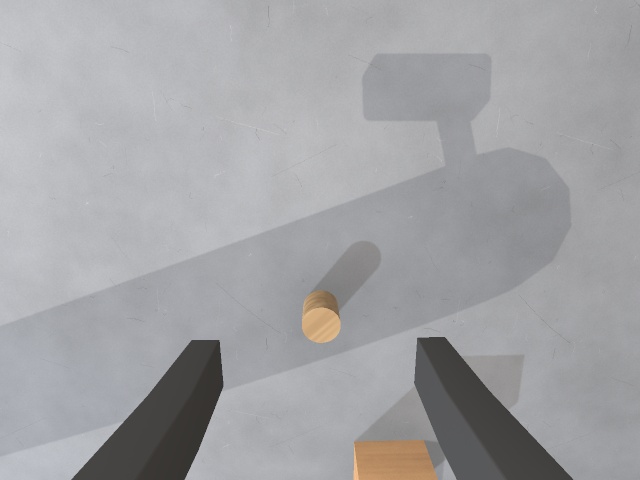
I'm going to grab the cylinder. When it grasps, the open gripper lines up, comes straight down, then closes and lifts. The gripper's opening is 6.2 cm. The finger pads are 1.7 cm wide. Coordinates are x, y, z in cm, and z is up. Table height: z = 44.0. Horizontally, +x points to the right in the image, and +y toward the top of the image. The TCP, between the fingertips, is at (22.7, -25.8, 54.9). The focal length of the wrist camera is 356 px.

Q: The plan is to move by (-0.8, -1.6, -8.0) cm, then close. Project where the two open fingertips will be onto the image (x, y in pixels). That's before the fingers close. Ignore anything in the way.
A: (246, 303) and (359, 302)

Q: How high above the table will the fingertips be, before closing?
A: 2.9 cm

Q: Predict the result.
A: The fingers miss it, and close on air.

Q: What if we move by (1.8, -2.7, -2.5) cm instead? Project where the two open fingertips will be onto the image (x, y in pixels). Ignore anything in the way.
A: (286, 385) and (439, 383)

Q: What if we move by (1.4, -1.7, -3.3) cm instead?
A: (277, 353) and (424, 351)

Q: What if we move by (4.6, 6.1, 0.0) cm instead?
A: (373, 169) and (596, 167)

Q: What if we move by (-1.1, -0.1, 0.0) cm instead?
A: (186, 365) and (379, 363)

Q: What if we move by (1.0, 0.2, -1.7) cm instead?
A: (259, 332) and (430, 330)

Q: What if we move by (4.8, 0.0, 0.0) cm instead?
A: (372, 362) and (564, 360)
